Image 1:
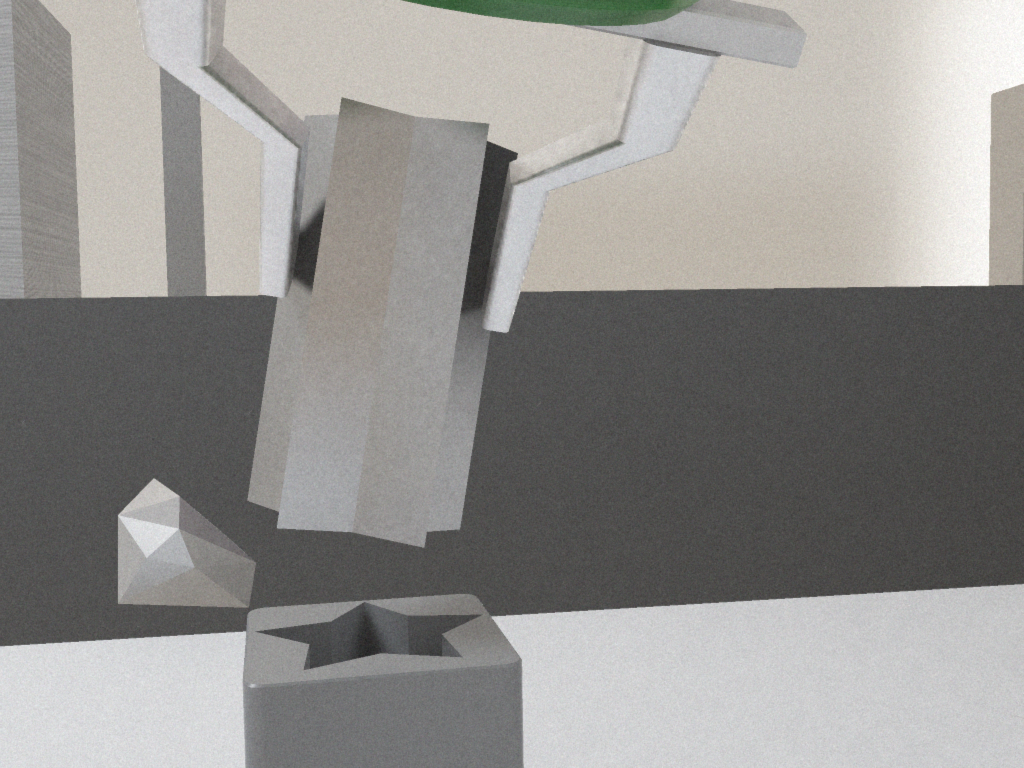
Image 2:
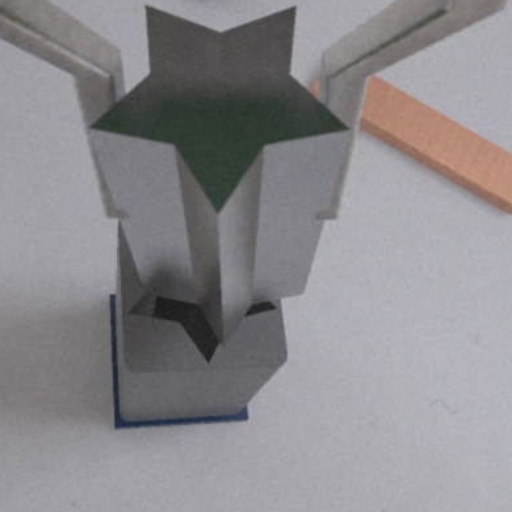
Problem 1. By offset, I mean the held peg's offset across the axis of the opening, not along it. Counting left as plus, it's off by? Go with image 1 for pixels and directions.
3 mm
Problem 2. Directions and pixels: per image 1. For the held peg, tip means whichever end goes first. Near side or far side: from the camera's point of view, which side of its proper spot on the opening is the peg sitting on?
Far side
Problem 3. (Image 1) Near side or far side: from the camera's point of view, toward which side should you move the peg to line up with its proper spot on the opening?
Near side
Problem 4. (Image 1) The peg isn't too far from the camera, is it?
Yes, it is.
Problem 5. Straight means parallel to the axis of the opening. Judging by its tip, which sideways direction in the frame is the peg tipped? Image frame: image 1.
Left
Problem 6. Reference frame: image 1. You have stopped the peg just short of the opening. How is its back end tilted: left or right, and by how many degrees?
Right, 10°
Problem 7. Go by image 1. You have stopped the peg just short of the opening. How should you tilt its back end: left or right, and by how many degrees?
Left, 10°
